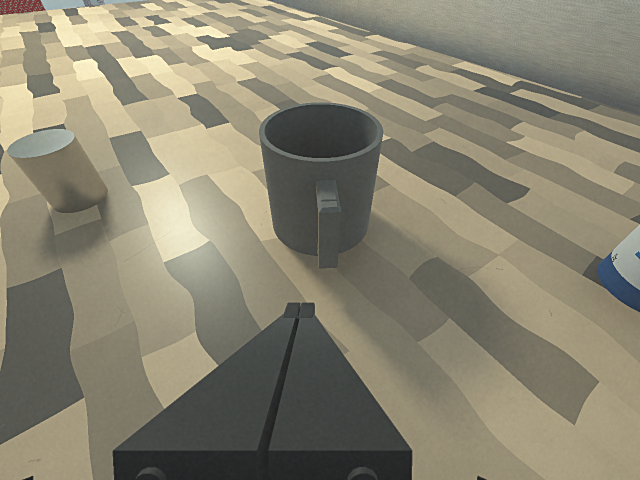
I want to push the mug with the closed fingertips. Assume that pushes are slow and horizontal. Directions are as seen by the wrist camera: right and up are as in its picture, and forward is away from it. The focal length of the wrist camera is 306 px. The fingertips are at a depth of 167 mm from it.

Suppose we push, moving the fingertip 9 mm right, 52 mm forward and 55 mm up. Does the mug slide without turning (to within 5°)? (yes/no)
yes

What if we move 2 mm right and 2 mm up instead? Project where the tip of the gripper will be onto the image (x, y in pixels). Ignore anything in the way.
(305, 309)
